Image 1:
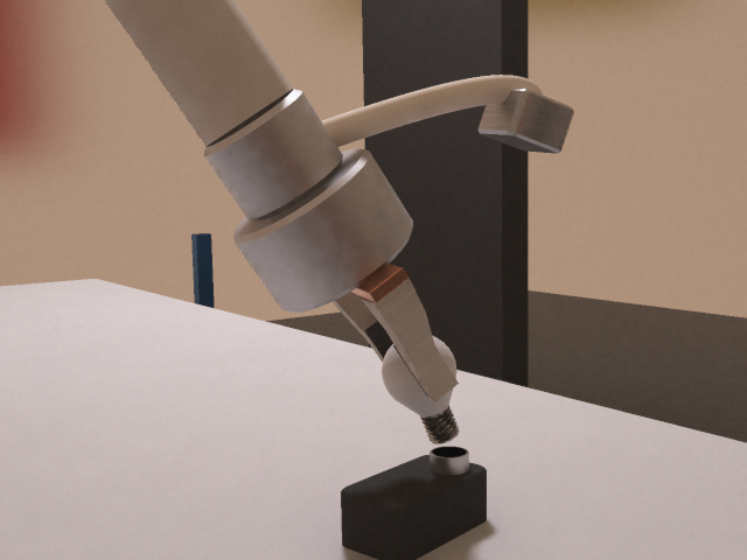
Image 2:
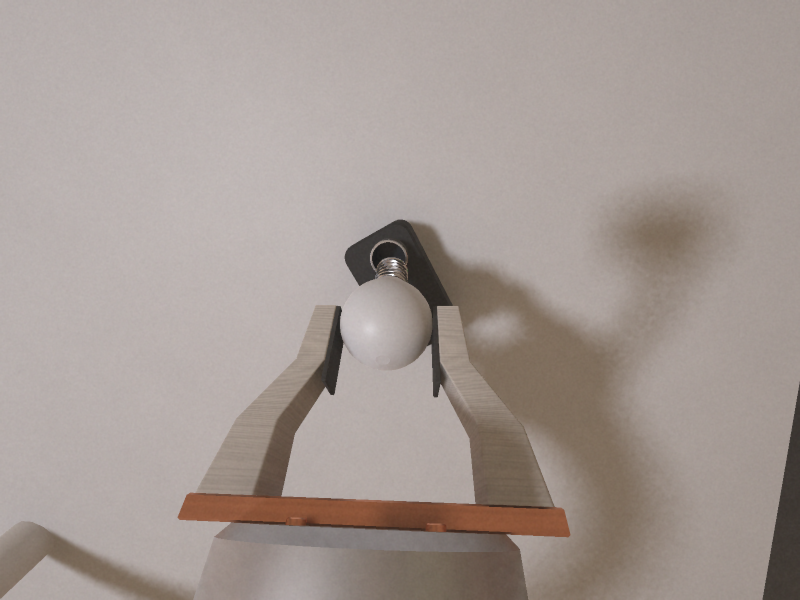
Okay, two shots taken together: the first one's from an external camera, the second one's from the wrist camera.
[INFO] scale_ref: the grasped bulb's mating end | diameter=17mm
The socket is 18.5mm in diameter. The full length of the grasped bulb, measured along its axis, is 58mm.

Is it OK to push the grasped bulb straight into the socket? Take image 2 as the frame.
Not yet. Tilt the grasped bulb's back end 22 degrees up in the image, pivoting on its leading end. Shift the grasped bulb 3.1 mm left and 3.9 mm up in the image. Then push it straight in.
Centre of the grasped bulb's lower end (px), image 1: [444, 435]
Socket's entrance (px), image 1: [449, 451]
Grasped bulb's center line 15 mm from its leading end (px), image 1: [435, 411]
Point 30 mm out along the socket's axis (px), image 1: [448, 396]
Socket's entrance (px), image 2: [388, 259]
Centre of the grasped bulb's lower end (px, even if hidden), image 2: [392, 270]
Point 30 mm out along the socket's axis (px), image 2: [380, 271]
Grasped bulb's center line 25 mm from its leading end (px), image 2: [389, 301]
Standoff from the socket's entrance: 10.0 mm
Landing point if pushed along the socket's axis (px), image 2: [394, 266]
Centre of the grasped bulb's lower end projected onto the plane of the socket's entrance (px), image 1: [445, 454]
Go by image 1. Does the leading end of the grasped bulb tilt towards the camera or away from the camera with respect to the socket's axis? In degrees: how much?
11 degrees away
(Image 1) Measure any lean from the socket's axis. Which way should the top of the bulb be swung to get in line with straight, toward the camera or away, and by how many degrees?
Away from the camera, 11°
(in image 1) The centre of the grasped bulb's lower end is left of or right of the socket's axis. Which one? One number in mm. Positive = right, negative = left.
-2.3
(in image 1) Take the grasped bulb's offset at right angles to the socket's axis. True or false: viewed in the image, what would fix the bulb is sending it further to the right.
True
